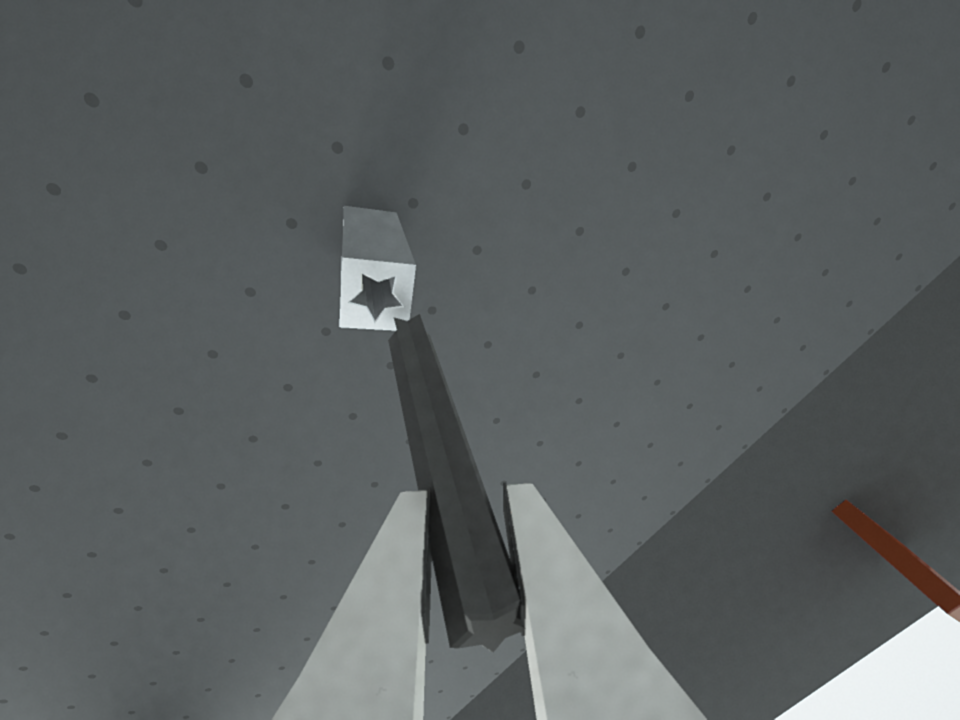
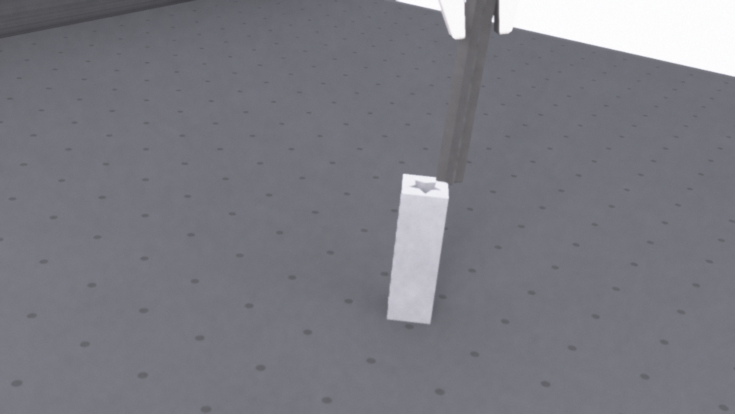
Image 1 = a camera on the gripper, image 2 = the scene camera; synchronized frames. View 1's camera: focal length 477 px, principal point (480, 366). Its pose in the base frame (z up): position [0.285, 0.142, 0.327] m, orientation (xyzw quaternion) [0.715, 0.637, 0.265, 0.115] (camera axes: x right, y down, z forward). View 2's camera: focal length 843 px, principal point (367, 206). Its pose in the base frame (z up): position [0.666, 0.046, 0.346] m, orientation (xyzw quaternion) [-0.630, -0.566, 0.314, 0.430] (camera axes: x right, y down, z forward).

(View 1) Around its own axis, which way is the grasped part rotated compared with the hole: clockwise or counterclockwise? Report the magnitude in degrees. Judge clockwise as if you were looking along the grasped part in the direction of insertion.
Counterclockwise, 12°
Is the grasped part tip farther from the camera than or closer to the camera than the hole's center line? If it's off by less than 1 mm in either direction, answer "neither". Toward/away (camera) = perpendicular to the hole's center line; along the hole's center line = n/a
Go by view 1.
Farther
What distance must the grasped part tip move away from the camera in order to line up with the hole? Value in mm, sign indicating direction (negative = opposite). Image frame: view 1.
-9
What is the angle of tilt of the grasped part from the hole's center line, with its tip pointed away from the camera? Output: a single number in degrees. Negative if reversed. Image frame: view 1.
-1
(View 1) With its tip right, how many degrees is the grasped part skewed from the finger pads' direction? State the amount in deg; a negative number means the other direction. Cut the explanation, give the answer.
-11
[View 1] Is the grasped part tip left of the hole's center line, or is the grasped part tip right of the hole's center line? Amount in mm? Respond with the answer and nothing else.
Right, 7 mm
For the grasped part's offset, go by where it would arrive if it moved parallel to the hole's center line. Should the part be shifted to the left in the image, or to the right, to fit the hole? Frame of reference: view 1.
It should be shifted to the left.
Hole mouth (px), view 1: (377, 296)
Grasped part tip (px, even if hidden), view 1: (408, 330)
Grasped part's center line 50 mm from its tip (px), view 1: (439, 442)
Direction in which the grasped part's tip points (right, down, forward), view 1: [-0.25, -0.52, 0.82]
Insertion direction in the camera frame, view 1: [-0.23, -0.50, 0.83]
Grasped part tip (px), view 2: (447, 180)
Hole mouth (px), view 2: (425, 185)
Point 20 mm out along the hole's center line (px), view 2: (430, 143)
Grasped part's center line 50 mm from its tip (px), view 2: (467, 68)
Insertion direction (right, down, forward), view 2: [-0.09, 0.90, 0.43]
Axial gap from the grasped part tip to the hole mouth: 7 mm
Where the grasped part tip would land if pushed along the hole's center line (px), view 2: (445, 194)
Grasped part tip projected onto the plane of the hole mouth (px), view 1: (405, 320)
